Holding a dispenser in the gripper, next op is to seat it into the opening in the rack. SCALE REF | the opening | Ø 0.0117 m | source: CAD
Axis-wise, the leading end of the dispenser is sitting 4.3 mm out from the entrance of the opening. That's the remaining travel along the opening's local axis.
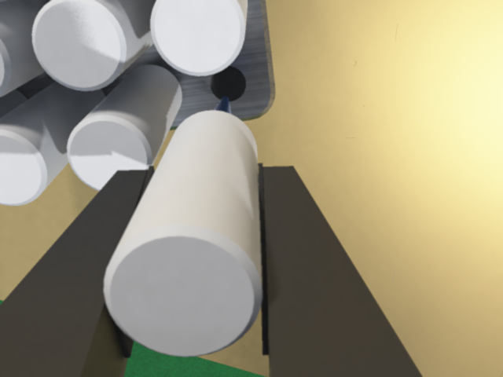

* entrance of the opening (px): (228, 84)
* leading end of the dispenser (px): (225, 99)
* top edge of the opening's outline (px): (227, 65)
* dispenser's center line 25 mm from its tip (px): (220, 120)
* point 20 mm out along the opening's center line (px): (225, 100)
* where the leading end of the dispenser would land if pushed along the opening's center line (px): (225, 96)
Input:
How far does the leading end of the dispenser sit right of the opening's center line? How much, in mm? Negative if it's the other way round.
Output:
-1
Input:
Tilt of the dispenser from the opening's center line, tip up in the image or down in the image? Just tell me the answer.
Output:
down
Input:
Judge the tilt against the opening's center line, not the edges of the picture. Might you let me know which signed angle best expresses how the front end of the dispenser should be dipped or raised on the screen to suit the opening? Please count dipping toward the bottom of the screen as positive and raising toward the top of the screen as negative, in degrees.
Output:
-3°
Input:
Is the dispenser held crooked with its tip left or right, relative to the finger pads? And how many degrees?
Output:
0°
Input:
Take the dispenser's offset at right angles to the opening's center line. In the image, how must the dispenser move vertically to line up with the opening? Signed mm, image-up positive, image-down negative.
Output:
+4 mm
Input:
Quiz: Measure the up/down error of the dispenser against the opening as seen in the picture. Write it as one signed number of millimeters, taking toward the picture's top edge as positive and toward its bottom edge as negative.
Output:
-4 mm
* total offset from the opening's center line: 4 mm
